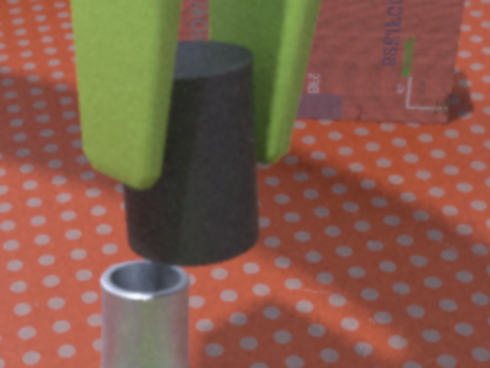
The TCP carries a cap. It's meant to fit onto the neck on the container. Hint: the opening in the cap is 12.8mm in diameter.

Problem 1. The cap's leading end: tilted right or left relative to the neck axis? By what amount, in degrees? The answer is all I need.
4 deg right

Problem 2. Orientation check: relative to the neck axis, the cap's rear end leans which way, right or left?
left

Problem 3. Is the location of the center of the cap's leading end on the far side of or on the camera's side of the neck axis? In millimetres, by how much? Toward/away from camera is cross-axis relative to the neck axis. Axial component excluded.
3 mm to the camera's side

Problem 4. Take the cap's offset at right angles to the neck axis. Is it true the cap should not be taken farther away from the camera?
No

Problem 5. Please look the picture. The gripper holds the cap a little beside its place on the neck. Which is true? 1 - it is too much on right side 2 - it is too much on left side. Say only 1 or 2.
1

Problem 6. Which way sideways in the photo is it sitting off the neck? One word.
right

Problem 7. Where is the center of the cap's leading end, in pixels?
[193, 237]

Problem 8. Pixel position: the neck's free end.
[145, 277]

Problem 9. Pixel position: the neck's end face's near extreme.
[144, 296]

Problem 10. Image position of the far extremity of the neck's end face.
[146, 259]

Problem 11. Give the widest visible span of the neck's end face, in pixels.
88

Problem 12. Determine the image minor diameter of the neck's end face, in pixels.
37

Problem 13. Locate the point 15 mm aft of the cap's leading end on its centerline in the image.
[186, 122]

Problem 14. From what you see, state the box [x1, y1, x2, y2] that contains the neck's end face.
[101, 259, 189, 296]

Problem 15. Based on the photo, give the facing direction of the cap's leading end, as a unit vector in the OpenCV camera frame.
[0.07, 0.93, 0.35]

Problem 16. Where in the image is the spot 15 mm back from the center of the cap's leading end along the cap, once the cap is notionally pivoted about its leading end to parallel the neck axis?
[195, 119]

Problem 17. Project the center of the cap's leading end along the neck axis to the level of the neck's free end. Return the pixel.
[192, 288]
